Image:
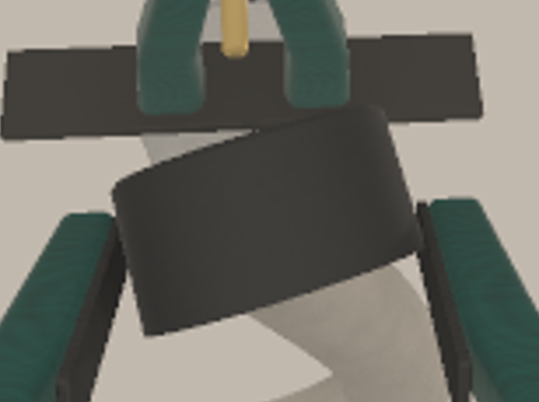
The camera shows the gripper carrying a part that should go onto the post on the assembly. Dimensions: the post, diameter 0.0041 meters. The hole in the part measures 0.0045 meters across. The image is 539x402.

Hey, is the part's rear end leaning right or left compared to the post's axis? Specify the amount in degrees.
right, 14°

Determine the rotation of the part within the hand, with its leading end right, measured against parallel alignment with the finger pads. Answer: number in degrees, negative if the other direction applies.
-15

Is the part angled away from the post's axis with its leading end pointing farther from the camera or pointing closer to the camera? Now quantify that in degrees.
closer, 3°

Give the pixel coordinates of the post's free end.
x=235, y=56

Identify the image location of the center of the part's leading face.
x=248, y=146

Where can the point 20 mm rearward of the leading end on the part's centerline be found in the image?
x=286, y=283

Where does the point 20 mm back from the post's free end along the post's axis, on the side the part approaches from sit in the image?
x=238, y=192

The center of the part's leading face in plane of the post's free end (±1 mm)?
no

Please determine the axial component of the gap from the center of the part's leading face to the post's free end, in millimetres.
13.3 mm

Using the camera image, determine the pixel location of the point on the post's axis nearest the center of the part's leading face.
x=237, y=145

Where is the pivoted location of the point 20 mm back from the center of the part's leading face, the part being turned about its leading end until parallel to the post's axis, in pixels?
x=252, y=290

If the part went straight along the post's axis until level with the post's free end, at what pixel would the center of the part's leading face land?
x=246, y=58
